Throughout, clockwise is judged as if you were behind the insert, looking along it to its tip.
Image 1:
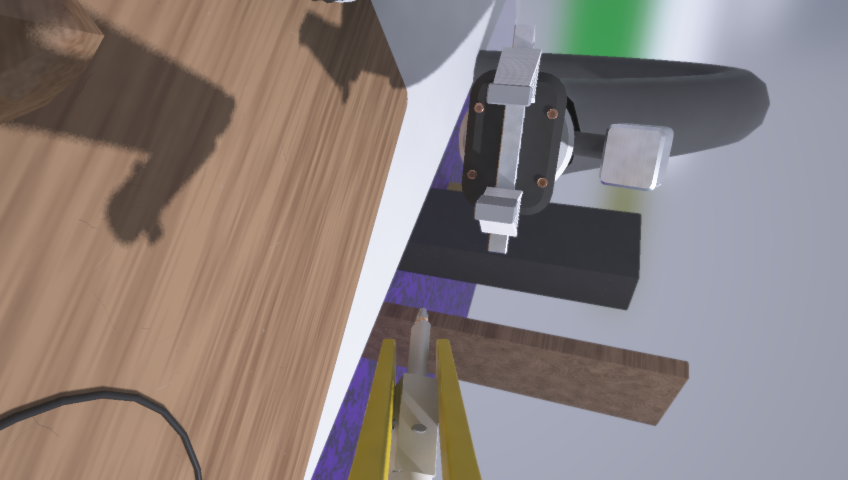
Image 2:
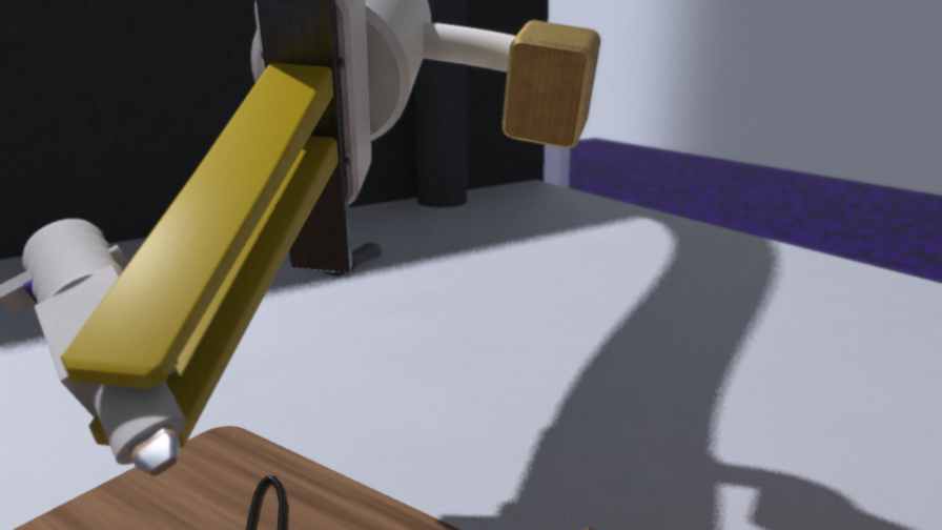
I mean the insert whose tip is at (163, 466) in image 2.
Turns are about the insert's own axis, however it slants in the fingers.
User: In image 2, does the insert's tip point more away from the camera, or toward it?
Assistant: toward
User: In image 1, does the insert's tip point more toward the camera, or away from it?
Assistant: away
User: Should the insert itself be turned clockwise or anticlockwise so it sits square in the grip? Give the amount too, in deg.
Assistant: 14.5° anticlockwise
